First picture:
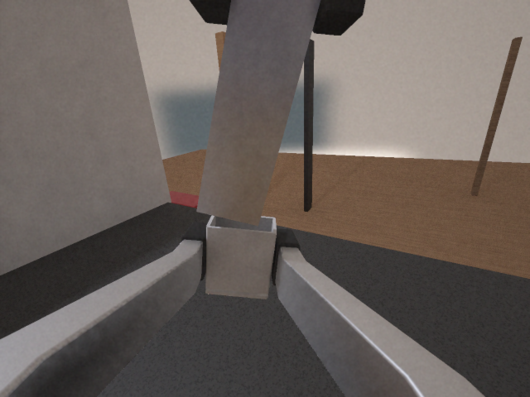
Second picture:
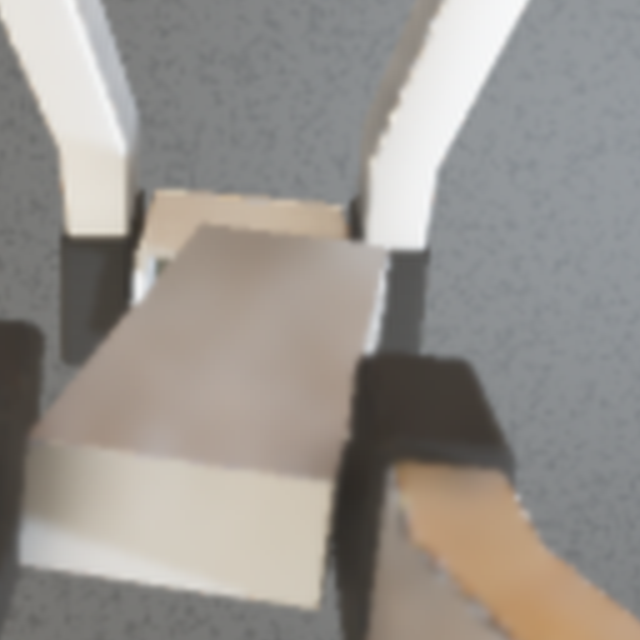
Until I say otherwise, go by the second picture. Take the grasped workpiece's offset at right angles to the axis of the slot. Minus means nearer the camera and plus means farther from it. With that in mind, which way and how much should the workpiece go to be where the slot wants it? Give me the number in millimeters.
+6.8 mm
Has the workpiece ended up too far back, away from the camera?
No
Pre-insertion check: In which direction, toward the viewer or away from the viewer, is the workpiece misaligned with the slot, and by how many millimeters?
Toward the viewer, 6.8 mm
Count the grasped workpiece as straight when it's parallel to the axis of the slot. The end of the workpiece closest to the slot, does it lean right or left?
It leans right.
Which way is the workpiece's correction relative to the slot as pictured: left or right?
Left
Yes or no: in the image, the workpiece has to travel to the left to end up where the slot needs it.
Yes
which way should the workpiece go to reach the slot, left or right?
left
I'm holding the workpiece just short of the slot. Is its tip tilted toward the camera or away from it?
Away from the camera.
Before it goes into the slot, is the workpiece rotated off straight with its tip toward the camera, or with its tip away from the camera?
It's rotated with its tip away from the camera.
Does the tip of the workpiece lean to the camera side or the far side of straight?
It leans to the far side, by 1.6°.
